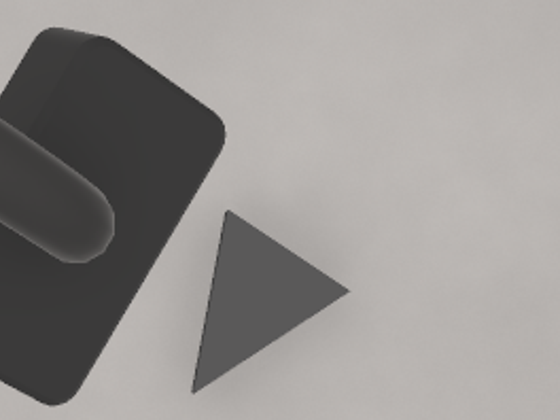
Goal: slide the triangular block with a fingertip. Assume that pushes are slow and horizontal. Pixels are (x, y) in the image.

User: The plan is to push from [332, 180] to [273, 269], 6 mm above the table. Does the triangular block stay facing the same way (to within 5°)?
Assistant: Yes
